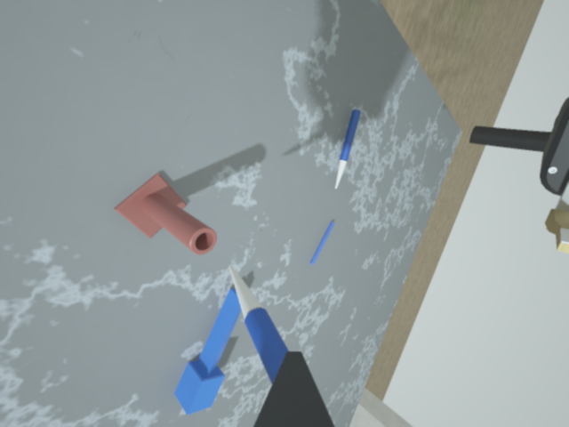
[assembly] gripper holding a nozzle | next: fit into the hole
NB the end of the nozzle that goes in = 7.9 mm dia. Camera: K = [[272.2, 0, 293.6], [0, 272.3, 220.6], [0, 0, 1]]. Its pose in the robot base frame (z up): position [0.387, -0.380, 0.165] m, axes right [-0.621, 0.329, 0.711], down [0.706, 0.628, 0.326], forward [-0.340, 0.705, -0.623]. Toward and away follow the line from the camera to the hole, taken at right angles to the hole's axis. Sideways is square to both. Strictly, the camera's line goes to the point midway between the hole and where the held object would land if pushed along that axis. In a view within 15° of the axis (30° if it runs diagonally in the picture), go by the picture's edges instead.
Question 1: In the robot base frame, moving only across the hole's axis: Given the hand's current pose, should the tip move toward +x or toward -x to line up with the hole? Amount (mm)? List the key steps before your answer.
Move toward the bottom of the picture ≈ -2.0 mm, along [0.99, 0.11, 0.00]
Move away from the viewer ≈ -9.3 mm, along [-0.11, 0.99, 0.00]
x: -2.0 × 0.99 + -9.3 × -0.11 = -1.0 mm
So: 1.0 mm -x
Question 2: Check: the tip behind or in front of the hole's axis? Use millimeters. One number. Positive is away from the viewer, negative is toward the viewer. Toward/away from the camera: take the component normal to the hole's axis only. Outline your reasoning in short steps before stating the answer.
Tip at (231, 267), hole at (204, 241)
Gap along the axis ≈ 14.4 mm
Pushed straight in, it lands at (214, 254)
Its miss has a component of 15.7 px away from the viewer
Scale that way ≈ 1.69 px/mm
Offset = 15.7 / 1.69 = 9.3 mm
So: +9.3
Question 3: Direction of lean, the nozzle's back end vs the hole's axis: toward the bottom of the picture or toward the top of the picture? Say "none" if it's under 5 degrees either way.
Down
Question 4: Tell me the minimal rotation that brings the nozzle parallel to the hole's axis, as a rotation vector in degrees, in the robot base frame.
[-6, -17, 0]
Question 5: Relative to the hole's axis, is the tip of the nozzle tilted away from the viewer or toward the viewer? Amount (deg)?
8 degrees away
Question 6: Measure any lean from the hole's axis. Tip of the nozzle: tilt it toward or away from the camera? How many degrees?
Toward, 8°
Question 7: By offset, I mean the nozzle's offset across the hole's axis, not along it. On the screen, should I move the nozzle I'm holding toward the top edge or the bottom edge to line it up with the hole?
top
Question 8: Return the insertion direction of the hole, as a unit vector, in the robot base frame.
[0.00, 0.00, -1.00]
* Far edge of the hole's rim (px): (210, 246)
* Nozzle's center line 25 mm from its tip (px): (250, 306)
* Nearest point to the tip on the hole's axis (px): (221, 254)
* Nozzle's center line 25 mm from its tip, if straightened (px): (268, 295)
